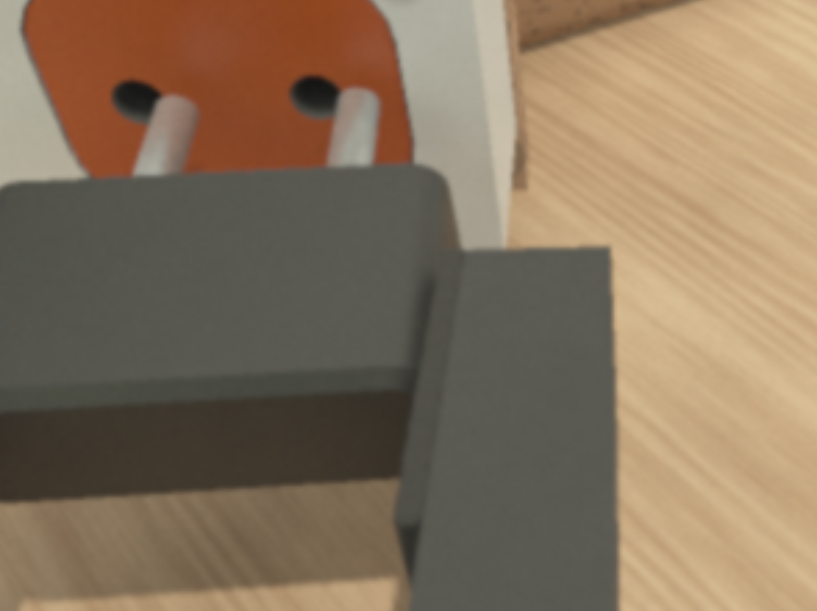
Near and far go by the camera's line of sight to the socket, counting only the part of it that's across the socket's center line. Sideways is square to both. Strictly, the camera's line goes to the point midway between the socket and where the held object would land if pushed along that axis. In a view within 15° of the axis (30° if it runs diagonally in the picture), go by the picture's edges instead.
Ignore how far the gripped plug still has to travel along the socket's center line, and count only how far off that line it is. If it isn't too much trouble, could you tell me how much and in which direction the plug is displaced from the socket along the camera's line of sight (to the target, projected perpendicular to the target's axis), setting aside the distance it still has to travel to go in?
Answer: 3.2 mm toward the camera
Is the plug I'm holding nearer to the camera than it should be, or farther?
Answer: It's nearer than it should be.
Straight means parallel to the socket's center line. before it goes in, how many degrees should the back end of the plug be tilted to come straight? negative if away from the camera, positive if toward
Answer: +6°
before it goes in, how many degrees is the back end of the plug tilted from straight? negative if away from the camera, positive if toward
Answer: -6°
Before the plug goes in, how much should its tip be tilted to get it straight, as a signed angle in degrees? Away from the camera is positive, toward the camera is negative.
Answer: +6°
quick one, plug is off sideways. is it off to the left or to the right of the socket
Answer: to the right
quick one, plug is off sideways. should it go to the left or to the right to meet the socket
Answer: to the left
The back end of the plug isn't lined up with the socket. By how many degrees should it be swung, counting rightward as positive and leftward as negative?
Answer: -5°
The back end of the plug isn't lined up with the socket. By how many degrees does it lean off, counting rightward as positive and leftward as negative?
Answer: +5°
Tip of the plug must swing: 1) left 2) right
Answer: 2
